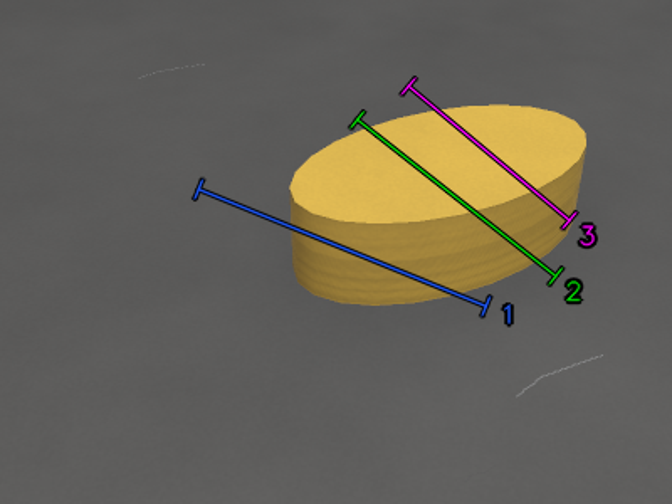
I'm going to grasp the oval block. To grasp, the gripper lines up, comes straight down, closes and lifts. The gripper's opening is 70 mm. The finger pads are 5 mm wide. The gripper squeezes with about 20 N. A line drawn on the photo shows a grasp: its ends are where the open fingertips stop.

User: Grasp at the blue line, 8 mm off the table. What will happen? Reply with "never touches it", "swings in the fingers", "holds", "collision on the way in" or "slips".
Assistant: slips
